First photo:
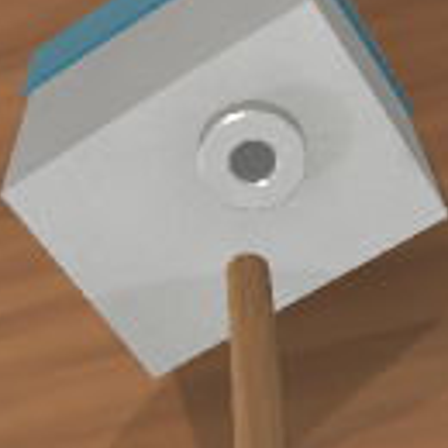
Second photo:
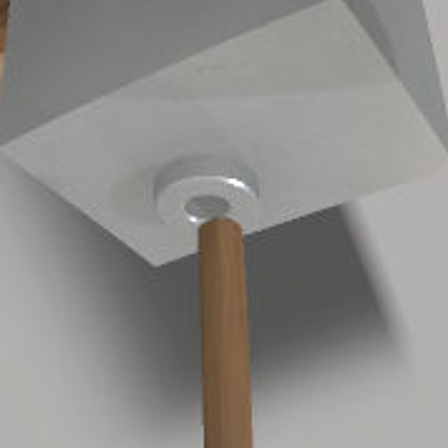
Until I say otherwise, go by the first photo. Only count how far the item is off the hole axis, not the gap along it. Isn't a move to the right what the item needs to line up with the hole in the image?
Yes
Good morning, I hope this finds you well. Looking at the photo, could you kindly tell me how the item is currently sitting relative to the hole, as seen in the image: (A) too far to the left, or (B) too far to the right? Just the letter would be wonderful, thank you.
A
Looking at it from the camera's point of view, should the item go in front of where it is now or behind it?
front
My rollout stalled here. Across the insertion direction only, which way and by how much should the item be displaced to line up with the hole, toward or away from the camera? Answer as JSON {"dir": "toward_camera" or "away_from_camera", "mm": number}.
{"dir": "toward_camera", "mm": 9.8}
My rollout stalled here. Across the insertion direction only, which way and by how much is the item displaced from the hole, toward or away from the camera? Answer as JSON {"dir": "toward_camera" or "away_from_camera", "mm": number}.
{"dir": "away_from_camera", "mm": 9.8}
